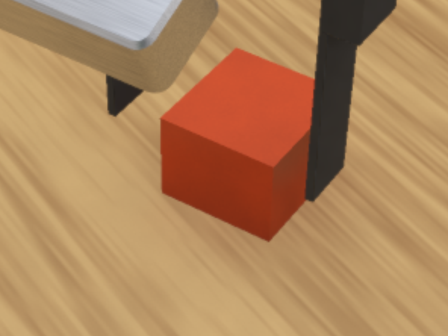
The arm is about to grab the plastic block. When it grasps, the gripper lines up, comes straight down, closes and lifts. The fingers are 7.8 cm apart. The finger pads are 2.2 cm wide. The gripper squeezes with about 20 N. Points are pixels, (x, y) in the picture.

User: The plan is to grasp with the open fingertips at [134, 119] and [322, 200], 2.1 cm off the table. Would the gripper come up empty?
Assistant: No
